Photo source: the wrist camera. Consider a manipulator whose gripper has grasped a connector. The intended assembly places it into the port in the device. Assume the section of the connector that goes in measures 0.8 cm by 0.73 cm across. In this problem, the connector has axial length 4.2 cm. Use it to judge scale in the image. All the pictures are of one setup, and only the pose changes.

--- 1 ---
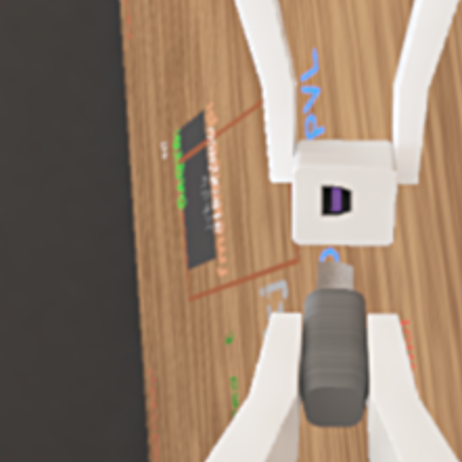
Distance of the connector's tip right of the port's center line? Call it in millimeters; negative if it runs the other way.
0.0

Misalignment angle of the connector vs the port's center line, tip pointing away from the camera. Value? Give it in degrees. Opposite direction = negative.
0

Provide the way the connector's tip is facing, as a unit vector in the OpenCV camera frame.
[0.01, -0.42, 0.91]

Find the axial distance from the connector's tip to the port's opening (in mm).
36.2 mm

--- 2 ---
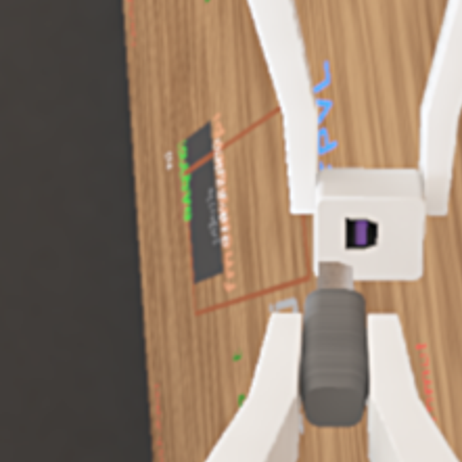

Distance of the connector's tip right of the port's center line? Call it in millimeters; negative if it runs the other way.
-5.8

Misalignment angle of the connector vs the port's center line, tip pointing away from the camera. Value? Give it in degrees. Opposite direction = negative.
0

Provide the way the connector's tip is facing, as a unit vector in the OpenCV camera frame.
[0.01, -0.42, 0.91]

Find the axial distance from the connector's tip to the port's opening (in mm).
21.8 mm
